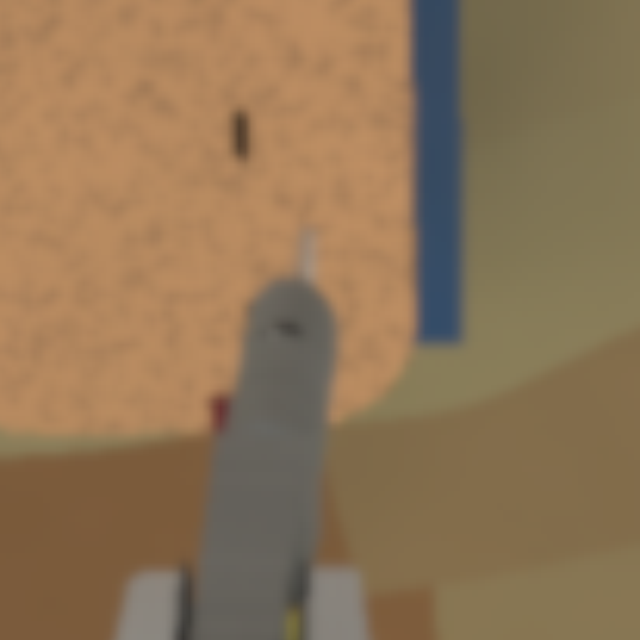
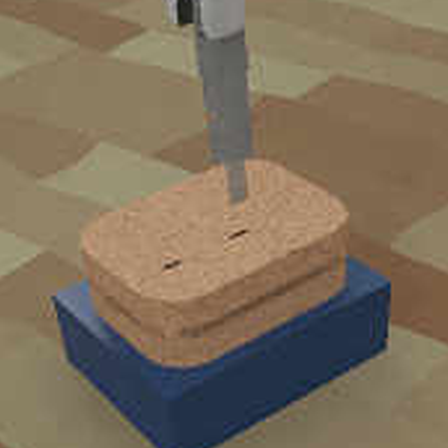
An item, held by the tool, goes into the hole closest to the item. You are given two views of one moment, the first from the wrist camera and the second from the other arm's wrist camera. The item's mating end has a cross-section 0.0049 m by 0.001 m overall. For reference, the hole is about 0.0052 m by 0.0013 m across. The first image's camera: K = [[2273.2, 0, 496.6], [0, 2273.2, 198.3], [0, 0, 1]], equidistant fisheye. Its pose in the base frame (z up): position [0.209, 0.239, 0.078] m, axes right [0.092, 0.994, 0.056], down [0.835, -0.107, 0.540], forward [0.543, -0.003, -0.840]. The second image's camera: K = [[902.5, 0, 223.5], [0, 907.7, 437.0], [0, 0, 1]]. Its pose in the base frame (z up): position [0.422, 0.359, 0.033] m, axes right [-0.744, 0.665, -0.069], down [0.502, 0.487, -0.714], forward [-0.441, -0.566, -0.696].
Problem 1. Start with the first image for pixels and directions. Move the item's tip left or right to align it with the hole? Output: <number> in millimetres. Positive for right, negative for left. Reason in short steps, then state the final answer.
Tip at (306, 250), hole at (240, 134)
Gap along the axis ≈ 11.9 mm
Pushed straight in, it lands at (309, 168)
Its miss has a component of 70.3 px right
Scale that way ≈ 12.26 px/mm
Offset = 70.3 / 12.26 = 5.7 mm
Final answer: -5.7
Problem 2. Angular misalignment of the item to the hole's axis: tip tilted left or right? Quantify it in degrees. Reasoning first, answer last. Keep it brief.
Tip at (306, 250)
30 mm back along its center line: (265, 501)
If it were straight, that would be at (301, 501)
The difference has a component of 35.9 px left
At about 14.97 px/mm, that's 35.9 / 14.97 = 2.4 mm
Its tail end leans asin(2.4 / 30) = 5° that way, so its tip points right
Final answer: Right, 5°
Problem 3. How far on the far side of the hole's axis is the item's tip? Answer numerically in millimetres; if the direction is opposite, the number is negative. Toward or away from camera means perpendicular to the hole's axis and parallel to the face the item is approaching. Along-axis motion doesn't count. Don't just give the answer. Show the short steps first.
The first image: tip at (306, 250), hole at (240, 134)
The second image: tip at (238, 201), hole at (239, 233)
Let g be the gap along the axis, d the offset away from the first image's camera, and s the offset to the right in the first image
s ≈ 5.7 mm
In the first image it looks 8.5 mm out along the axis: 0.52 g + 0.86 d - 0.03 s = 8.5
In the second image it looks 6.8 mm out along the axis: 0.85 g - 0.26 d - 0.46 s = 6.8
Solving: g = 12.0 mm, d = 2.9 mm
Final answer: 2.9
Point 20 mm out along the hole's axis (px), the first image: (229, 275)
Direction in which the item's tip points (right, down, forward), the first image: [0.02, -0.54, 0.84]
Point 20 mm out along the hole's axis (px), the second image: (233, 153)
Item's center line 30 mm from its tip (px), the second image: (222, 62)
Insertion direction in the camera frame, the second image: [0.07, 0.71, 0.70]
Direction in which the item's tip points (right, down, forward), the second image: [0.12, 0.75, 0.65]
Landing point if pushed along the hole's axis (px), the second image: (241, 248)
